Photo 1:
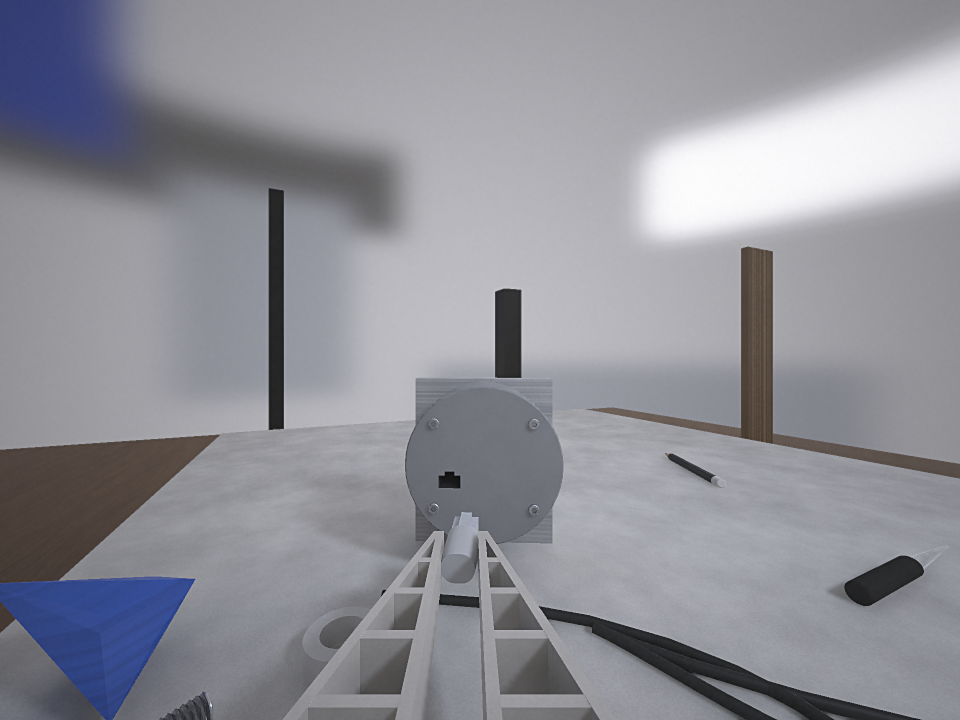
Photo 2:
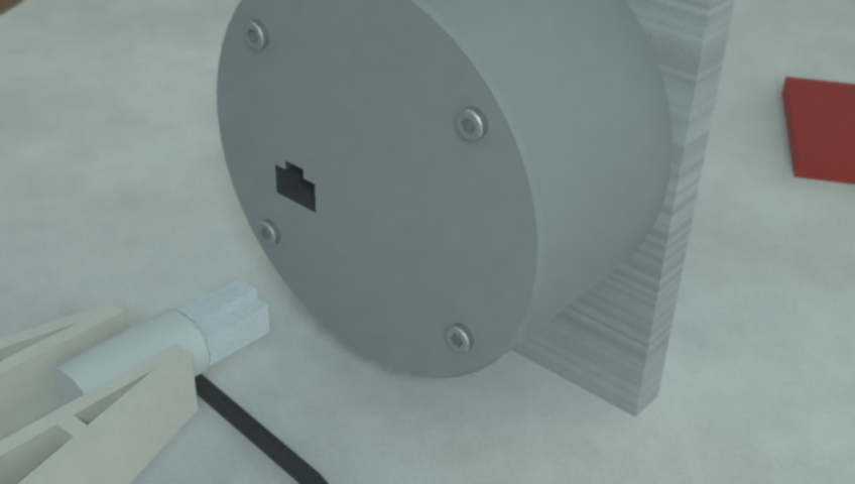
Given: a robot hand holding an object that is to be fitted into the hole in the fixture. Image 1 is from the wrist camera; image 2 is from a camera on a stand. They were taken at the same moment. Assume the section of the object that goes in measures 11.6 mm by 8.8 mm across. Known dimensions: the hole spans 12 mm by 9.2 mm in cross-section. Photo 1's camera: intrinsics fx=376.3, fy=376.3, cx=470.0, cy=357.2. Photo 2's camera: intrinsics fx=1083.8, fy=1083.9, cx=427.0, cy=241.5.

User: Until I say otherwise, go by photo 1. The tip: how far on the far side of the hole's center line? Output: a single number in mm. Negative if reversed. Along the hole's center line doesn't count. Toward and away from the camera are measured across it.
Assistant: 10.5
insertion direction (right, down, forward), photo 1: [0.03, 0.00, 1.00]
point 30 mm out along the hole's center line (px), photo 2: [181, 246]
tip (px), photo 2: [250, 305]
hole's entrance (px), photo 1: [449, 481]
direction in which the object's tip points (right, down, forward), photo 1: [0.08, 0.00, 1.00]
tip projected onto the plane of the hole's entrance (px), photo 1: [468, 505]
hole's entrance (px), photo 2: [295, 188]

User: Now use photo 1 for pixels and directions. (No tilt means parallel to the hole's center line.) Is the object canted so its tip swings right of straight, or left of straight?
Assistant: Right
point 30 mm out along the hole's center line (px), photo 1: [443, 502]

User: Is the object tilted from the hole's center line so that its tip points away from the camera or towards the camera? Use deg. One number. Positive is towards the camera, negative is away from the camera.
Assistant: 1
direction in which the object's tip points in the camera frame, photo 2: [0.69, -0.39, 0.61]
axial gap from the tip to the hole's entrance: 22.8 mm
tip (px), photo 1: [466, 523]

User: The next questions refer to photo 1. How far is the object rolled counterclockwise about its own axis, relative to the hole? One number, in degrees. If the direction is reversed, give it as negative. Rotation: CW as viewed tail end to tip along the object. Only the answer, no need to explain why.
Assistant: 0

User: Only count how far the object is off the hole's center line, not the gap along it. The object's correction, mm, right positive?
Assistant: -12.7 mm
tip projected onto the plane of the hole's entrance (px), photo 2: [332, 257]
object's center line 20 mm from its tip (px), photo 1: [462, 543]
